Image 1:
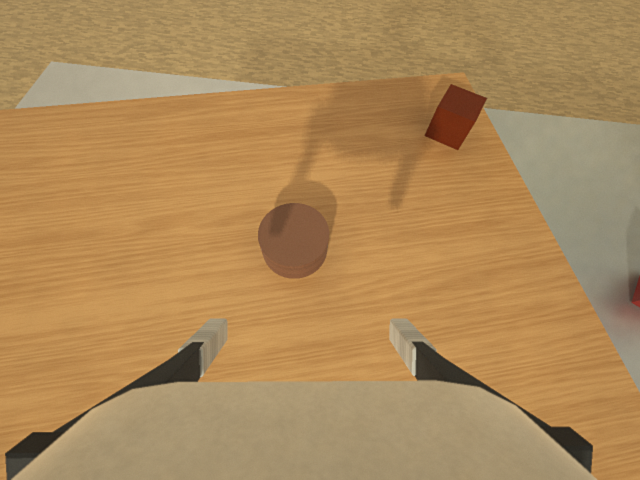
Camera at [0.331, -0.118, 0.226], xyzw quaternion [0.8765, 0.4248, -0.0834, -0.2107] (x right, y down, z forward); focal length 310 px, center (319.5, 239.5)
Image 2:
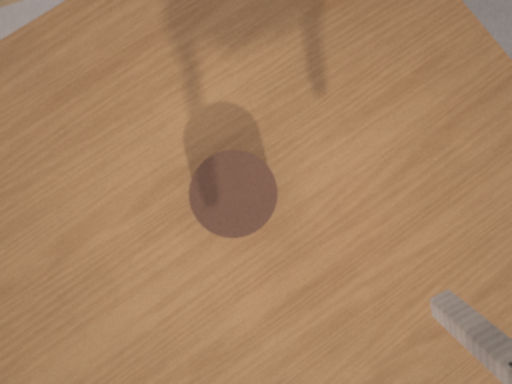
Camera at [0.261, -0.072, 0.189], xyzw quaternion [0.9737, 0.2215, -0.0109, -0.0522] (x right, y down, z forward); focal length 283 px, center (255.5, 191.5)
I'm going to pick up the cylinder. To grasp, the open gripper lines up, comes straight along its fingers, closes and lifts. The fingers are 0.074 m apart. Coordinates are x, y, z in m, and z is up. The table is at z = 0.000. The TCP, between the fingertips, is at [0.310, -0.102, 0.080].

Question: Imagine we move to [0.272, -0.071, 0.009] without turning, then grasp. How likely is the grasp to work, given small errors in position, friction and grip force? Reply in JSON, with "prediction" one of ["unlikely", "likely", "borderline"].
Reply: {"prediction": "unlikely"}

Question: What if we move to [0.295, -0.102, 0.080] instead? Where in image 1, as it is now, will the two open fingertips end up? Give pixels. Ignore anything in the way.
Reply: [210, 302] and [366, 303]

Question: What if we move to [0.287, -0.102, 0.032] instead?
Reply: [226, 313] and [345, 313]

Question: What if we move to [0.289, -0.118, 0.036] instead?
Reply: [201, 331] and [326, 331]

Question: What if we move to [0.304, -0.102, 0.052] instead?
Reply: [233, 329] and [369, 329]
